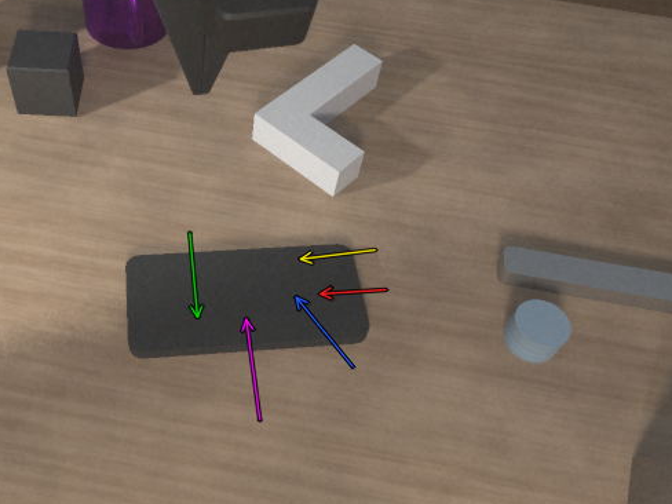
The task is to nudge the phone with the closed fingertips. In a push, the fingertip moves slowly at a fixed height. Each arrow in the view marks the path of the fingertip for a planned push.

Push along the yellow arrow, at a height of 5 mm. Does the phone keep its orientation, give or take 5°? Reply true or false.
false
